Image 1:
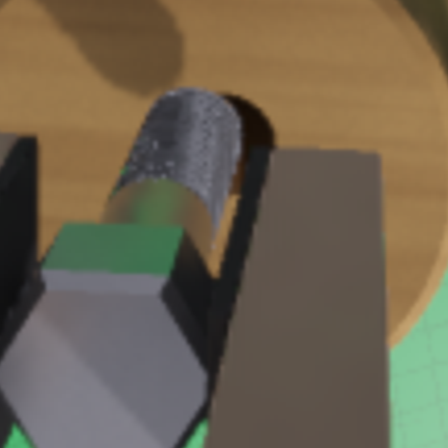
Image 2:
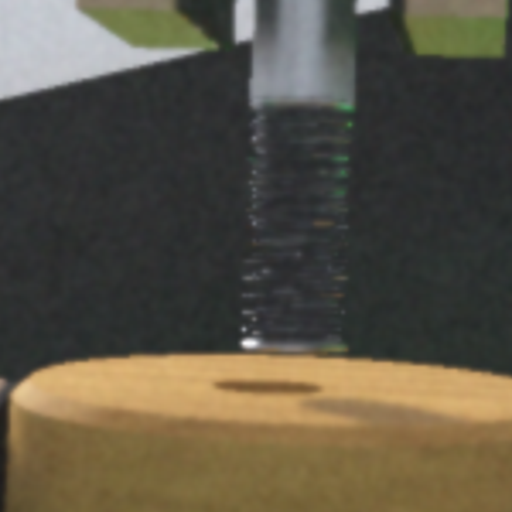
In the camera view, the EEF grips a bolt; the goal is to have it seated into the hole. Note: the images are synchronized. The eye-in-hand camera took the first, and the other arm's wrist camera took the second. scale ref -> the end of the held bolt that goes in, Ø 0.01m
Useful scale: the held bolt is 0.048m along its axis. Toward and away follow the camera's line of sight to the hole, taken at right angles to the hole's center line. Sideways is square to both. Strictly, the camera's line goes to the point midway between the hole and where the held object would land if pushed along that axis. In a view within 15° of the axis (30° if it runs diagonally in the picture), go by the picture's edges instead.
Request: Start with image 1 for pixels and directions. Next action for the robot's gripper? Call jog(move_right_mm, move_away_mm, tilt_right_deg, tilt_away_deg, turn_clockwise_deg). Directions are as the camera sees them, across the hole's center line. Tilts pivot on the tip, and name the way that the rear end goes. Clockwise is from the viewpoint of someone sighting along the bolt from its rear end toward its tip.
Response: jog(3.2, 1.1, -3, -2, 0)
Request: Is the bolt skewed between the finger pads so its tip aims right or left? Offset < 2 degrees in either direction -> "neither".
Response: neither
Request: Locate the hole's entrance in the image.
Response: (223, 145)
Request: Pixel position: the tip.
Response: (192, 133)
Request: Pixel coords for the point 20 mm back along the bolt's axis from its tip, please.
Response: (162, 217)
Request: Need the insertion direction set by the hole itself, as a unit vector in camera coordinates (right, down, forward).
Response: [0.08, -0.17, 0.98]
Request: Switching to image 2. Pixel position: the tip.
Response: (294, 350)
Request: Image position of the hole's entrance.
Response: (269, 386)
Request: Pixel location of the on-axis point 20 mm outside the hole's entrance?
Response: (280, 176)
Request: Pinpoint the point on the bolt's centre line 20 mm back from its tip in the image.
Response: (301, 136)
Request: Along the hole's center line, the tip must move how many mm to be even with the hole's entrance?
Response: 3.9 mm
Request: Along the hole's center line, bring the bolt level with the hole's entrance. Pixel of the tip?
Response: (292, 391)
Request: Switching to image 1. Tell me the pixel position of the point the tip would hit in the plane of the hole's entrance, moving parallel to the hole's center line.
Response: (199, 121)
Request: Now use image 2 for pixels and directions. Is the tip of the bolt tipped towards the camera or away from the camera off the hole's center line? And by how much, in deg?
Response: 3 degrees towards
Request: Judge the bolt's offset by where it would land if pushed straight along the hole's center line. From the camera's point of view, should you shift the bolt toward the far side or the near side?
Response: The far side
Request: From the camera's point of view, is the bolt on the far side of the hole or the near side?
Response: The near side
